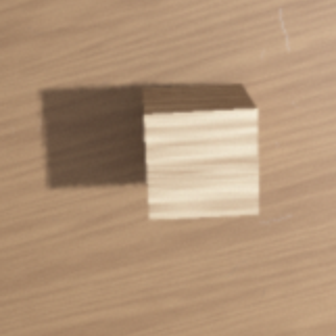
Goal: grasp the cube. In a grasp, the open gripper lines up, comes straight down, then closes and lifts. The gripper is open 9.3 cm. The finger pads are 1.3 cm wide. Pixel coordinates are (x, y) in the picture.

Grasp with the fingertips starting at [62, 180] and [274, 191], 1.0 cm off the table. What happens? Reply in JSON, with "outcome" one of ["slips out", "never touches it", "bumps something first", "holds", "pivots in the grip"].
{"outcome": "holds"}
